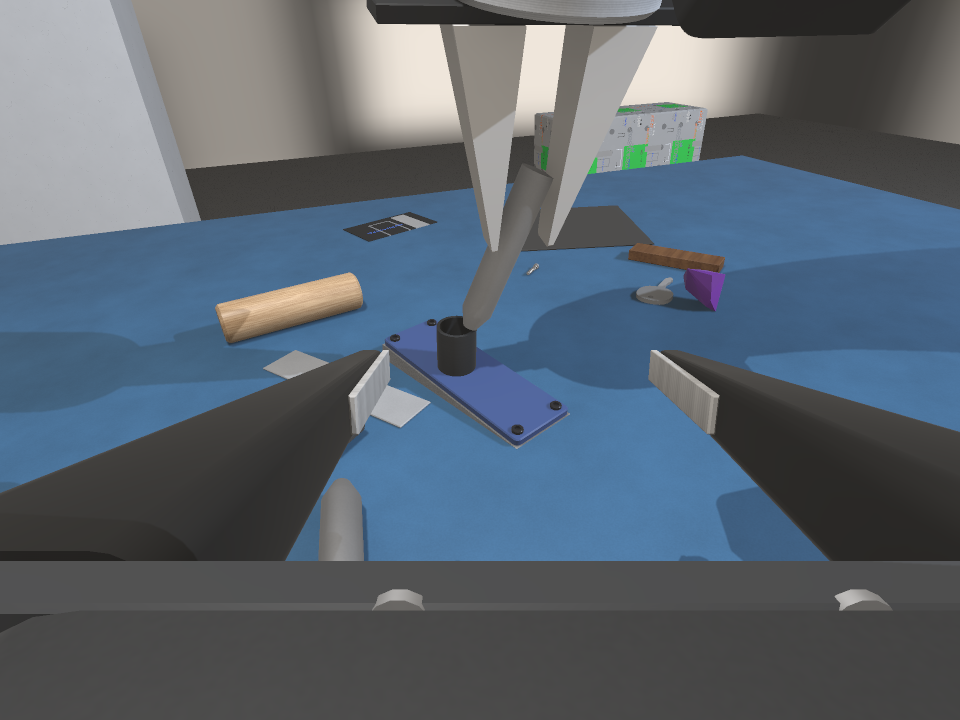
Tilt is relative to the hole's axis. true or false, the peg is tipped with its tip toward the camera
true

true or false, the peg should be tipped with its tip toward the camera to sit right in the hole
false

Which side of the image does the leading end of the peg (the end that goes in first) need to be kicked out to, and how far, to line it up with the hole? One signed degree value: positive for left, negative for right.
-21°

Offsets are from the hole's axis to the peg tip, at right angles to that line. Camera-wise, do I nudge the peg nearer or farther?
farther

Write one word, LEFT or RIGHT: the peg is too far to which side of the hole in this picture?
RIGHT

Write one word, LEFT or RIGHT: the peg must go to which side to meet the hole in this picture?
LEFT

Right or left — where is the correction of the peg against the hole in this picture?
Left
